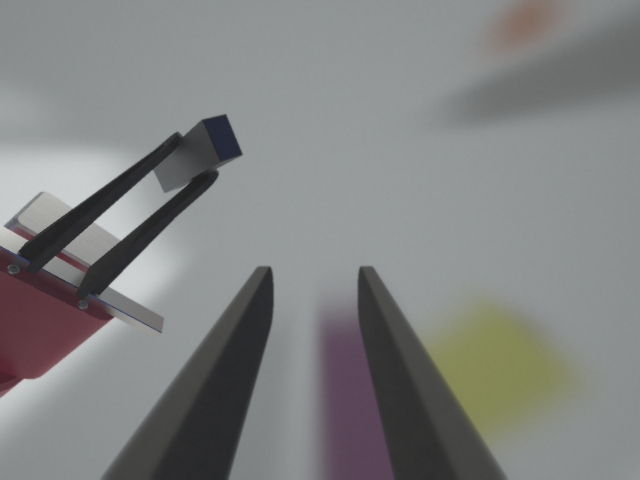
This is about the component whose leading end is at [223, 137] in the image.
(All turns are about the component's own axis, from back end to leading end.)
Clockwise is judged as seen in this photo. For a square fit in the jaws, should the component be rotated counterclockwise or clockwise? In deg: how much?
28° counterclockwise
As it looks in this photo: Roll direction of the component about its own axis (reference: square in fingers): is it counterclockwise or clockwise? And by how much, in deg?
28° clockwise
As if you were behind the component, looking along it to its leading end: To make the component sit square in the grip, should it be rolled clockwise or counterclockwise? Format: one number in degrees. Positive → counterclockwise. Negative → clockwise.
-28
